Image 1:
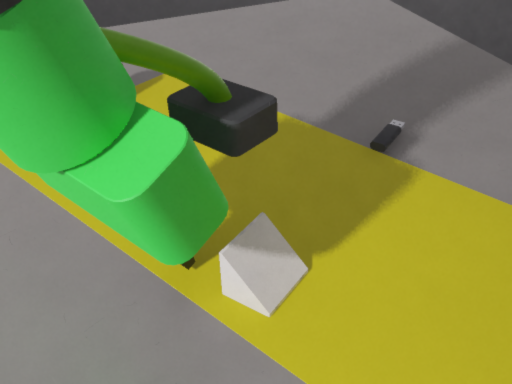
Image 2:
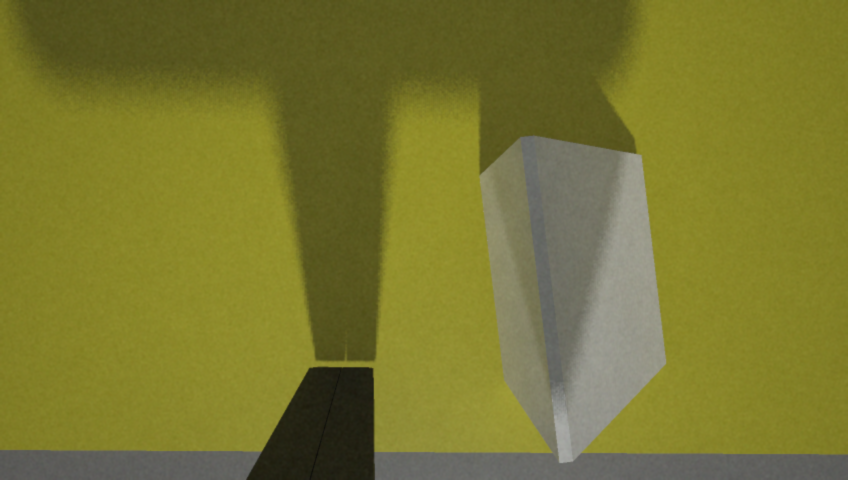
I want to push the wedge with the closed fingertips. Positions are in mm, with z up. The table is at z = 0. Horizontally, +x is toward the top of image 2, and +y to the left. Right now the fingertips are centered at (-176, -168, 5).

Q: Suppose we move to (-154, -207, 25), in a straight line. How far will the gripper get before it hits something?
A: About 34 mm
